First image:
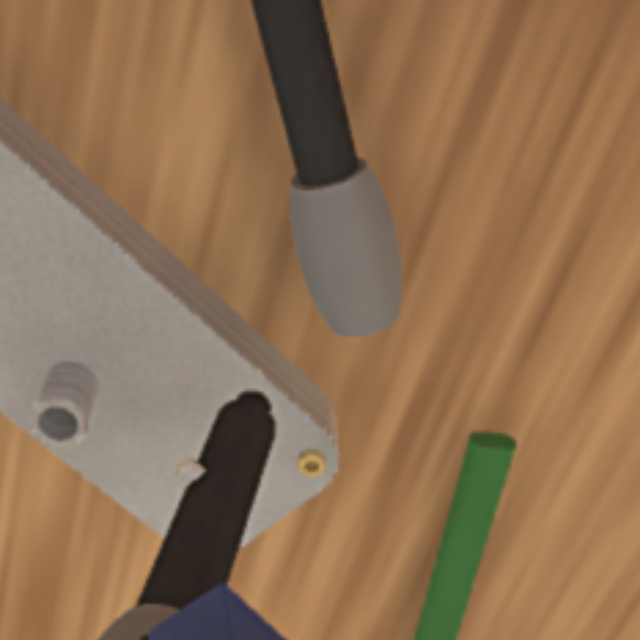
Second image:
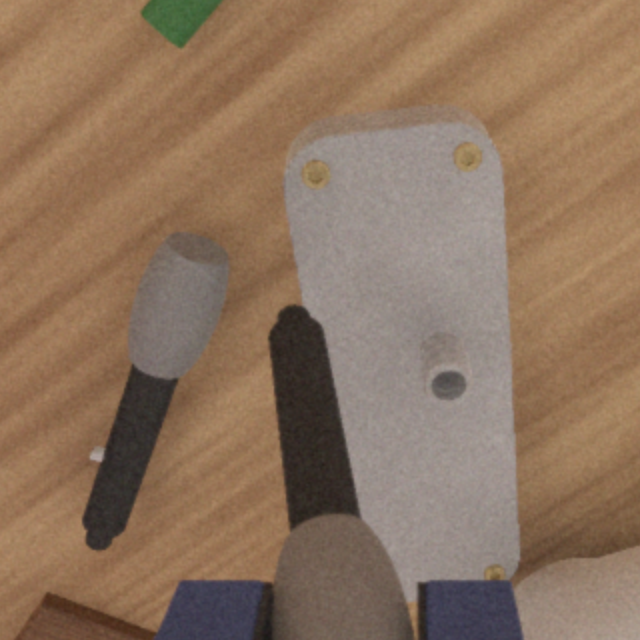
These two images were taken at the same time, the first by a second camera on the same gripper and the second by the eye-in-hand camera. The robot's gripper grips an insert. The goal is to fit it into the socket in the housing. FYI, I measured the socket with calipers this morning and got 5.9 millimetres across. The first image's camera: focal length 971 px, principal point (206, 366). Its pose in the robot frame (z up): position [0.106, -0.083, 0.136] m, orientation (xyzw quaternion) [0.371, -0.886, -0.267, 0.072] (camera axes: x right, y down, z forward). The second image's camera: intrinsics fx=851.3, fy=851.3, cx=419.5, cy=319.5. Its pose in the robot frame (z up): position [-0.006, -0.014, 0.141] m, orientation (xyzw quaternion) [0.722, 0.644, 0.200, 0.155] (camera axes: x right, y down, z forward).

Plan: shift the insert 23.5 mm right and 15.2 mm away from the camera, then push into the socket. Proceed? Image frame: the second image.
Not yet. Tilt the insert's back end 7° left and 7° toward the camera, pivoting on its tip. Then make that move, and slide it straight in.
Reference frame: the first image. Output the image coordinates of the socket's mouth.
(58, 424)
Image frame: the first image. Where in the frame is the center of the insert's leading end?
(253, 405)
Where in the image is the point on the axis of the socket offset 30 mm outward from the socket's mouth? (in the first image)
(6, 574)
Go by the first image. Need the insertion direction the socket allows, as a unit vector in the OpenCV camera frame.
[0.07, -0.53, 0.85]
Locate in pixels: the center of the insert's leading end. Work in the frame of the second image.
(293, 317)
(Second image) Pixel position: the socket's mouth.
(448, 385)
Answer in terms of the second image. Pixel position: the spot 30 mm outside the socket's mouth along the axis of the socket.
(475, 509)
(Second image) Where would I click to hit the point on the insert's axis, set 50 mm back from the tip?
(335, 588)
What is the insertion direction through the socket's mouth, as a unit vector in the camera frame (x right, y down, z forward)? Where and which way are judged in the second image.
[-0.09, -0.48, 0.87]
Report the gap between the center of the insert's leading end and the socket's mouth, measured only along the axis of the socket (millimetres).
0.6 mm
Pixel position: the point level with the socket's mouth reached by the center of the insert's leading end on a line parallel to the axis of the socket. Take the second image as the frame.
(293, 315)
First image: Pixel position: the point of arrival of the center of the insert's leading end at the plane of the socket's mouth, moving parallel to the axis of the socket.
(253, 402)
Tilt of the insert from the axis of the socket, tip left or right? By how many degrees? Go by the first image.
Right, 10°
